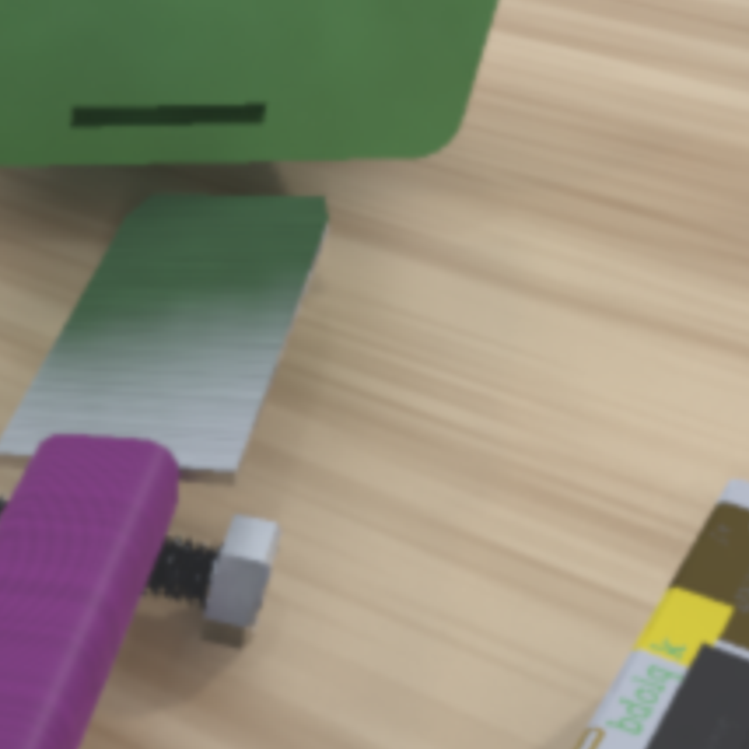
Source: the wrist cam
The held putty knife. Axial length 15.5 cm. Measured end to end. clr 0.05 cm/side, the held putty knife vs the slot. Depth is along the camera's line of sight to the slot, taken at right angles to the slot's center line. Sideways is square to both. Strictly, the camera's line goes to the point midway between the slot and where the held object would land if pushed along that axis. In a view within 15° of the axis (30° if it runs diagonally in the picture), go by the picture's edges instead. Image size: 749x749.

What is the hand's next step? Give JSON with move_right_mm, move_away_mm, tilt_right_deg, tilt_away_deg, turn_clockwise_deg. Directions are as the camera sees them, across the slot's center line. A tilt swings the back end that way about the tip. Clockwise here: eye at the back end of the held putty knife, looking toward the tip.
{"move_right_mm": -5.1, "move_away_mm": -6.0, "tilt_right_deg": 18, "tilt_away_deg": 10, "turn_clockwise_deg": 8}
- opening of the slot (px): (167,115)
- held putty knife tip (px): (236,198)
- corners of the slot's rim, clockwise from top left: (72,107), (267,103), (262,123), (70,127)
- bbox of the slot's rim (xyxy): [70, 103, 267, 127]
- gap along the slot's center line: 19 mm
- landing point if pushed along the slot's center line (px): (214,136)
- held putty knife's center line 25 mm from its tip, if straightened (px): (269,293)
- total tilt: 21 degrees
